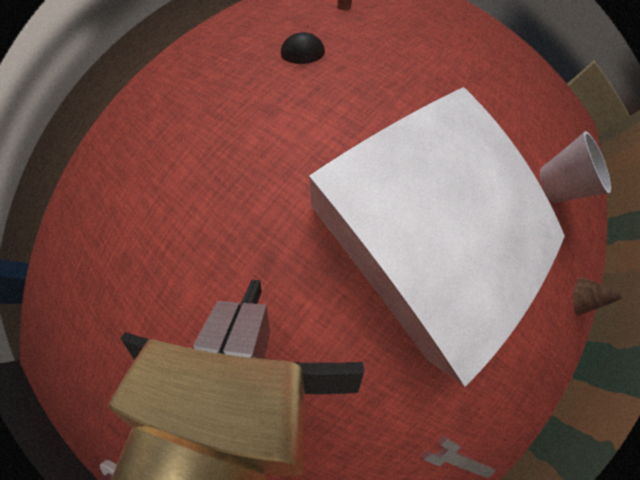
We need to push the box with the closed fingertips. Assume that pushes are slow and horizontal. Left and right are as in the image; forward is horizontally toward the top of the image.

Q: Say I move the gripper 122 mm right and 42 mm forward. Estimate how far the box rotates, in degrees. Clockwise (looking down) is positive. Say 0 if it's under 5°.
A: 0
